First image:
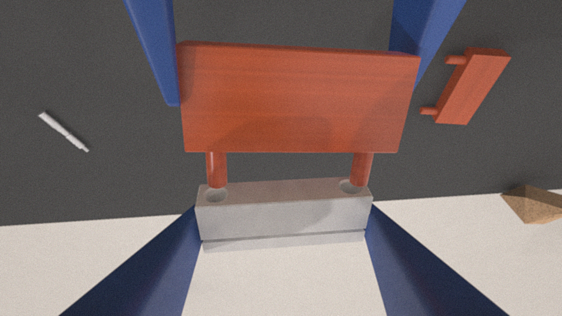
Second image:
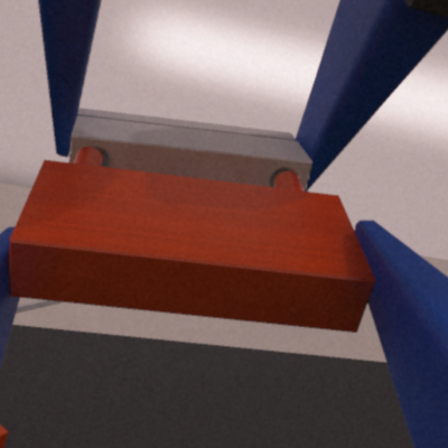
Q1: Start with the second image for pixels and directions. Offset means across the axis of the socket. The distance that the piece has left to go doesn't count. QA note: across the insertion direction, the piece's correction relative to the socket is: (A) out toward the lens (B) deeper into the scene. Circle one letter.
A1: B
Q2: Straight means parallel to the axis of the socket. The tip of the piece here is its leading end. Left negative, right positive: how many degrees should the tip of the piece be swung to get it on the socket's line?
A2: -6°
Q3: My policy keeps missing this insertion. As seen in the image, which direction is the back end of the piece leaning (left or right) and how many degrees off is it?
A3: Left, 6 degrees
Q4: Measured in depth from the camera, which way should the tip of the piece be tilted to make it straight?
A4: Away from the camera
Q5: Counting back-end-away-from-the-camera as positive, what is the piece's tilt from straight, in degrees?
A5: 5 degrees
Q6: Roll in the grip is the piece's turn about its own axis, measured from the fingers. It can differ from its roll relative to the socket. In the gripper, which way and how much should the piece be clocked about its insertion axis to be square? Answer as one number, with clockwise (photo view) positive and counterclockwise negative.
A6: -9°
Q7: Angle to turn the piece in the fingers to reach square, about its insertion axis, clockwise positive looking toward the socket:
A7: -9°
